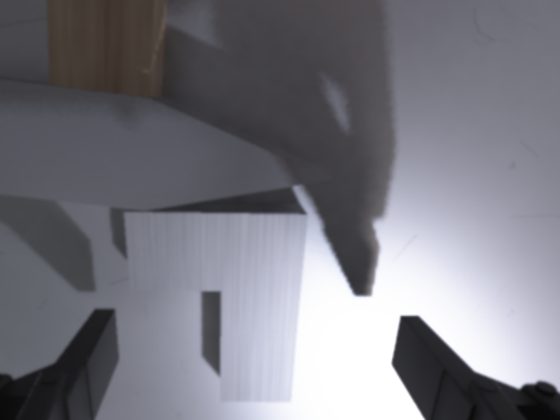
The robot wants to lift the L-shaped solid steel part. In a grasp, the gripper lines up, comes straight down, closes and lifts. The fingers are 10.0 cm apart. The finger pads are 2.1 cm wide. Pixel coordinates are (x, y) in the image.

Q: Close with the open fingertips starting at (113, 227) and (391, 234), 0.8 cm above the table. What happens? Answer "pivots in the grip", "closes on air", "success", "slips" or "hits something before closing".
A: success
